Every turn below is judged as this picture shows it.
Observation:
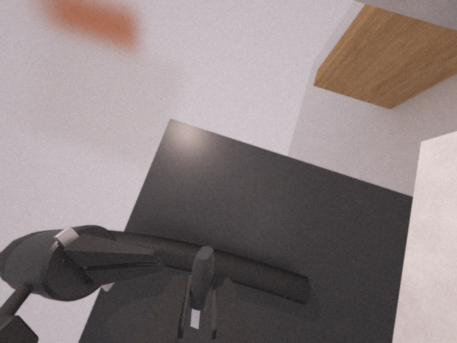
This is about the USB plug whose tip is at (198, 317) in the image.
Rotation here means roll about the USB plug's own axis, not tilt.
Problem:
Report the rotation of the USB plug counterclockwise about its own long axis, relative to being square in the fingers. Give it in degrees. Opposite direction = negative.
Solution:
-18
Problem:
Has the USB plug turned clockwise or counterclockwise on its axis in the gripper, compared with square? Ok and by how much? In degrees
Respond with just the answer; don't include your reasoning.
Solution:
clockwise, 18°
